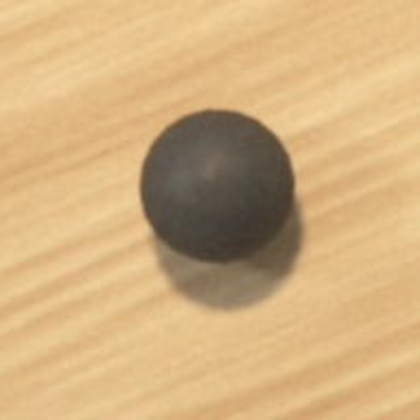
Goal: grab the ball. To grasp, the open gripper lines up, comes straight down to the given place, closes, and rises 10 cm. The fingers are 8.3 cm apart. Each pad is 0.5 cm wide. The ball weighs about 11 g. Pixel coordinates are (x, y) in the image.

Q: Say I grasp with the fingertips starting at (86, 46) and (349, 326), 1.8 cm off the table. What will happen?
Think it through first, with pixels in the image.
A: Way in: clear.
The fingers overlap it by 1.5 cm from their tips.
Width at the pads: 3.2 cm
Once gripped, the pads press on it about 10° from head-on.
Weight: about 11 g
Center of mass: (217, 186), 0.1 cm horizontally from the middle of where it's gripped
The pads can hold that.
Answer: It's held firmly, and lifts cleanly.
